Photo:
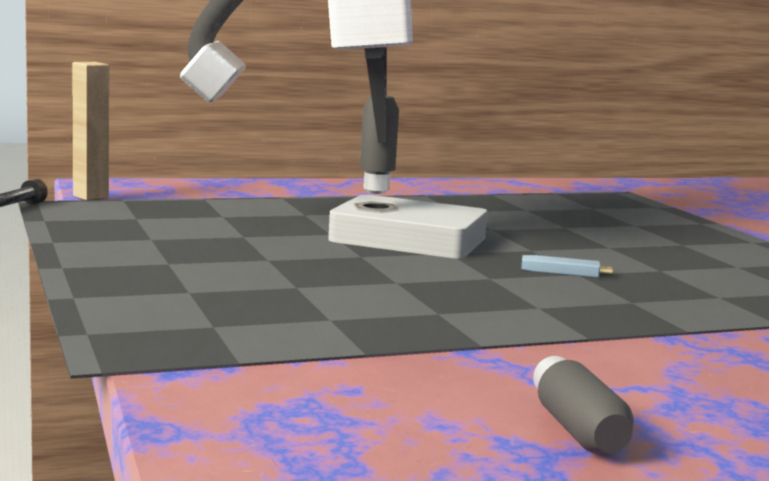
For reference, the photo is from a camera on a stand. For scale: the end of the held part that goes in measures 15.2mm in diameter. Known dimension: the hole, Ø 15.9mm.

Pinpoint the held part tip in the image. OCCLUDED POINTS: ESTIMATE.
[376, 192]
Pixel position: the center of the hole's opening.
[376, 206]
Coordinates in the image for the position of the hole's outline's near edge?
[375, 208]
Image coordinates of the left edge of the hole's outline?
[362, 205]
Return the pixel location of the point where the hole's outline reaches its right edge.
[389, 206]
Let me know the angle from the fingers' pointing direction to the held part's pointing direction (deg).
7°
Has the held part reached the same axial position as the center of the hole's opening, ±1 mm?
No
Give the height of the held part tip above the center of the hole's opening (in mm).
7.9 mm
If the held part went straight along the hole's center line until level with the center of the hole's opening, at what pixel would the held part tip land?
[375, 205]
